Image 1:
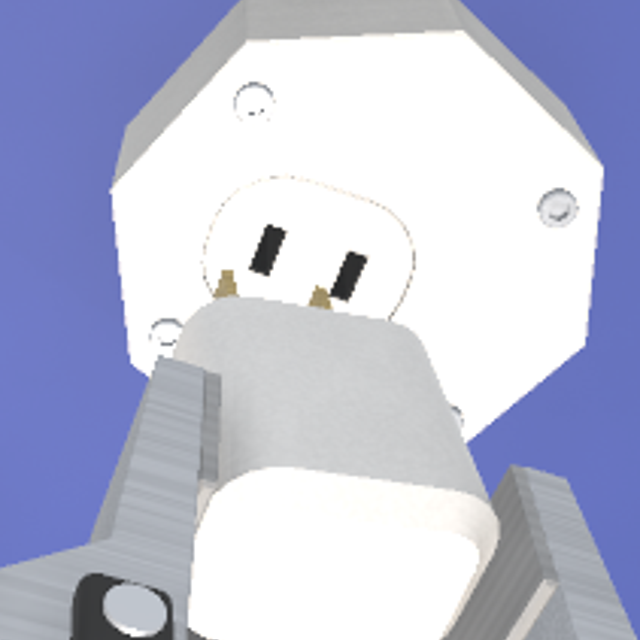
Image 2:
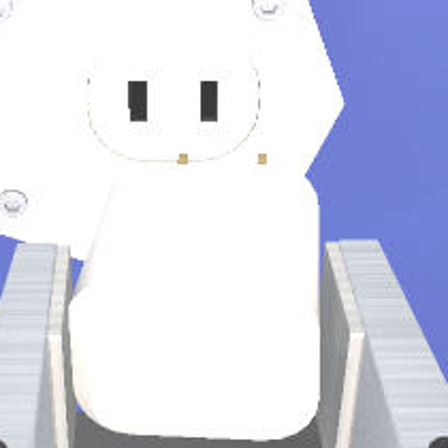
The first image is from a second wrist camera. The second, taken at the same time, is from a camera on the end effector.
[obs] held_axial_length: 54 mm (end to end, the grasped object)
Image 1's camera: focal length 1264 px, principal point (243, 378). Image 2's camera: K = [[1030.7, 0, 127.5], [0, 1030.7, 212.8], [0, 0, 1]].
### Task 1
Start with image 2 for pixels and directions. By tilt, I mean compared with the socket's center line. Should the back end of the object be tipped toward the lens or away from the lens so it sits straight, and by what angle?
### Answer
Away from the lens, 2.5°

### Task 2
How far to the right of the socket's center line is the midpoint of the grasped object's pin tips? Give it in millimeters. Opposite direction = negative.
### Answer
7

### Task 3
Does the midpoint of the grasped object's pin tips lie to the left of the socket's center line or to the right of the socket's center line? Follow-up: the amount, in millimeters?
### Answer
7 mm right

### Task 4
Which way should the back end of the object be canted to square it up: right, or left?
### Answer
It should be canted right.

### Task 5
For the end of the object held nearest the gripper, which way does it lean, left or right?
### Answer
left

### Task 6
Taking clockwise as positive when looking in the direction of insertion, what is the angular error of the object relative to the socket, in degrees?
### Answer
-3.9°

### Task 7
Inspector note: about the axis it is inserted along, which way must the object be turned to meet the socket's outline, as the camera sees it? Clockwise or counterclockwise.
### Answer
clockwise

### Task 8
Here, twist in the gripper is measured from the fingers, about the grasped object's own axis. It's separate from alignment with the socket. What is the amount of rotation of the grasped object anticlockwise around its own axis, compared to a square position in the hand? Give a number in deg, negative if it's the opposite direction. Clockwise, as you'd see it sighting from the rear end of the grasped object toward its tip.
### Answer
3.8

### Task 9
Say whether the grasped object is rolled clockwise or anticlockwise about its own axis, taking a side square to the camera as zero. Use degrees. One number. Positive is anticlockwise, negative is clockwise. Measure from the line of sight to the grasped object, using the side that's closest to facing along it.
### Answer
10.2

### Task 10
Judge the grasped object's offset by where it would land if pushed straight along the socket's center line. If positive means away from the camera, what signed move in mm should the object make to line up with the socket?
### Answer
-4 mm

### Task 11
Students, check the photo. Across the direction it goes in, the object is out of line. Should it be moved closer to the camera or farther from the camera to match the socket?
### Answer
Closer

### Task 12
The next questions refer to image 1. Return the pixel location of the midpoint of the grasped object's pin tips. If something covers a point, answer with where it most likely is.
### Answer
(267, 296)

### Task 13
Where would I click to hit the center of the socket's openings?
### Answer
(308, 263)

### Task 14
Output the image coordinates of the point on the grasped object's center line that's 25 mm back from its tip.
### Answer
(297, 411)

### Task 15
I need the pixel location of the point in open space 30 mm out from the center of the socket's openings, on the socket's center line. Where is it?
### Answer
(316, 369)

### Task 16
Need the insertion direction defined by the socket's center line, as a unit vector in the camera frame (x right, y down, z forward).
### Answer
[0.01, -0.53, 0.85]

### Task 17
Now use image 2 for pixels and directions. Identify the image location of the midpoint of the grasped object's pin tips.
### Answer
(223, 169)

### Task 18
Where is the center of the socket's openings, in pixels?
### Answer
(173, 101)

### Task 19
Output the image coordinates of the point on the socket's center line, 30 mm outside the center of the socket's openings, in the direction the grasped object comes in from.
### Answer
(179, 186)

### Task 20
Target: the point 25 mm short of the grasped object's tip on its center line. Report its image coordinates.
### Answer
(210, 250)

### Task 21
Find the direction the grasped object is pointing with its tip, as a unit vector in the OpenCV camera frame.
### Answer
[0.15, -0.50, 0.85]

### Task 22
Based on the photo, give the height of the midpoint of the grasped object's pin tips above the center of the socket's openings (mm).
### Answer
20

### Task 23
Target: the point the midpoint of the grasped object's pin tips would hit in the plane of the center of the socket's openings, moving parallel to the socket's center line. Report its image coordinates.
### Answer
(215, 115)

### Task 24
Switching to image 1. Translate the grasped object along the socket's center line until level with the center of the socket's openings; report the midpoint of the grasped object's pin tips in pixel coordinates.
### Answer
(266, 231)
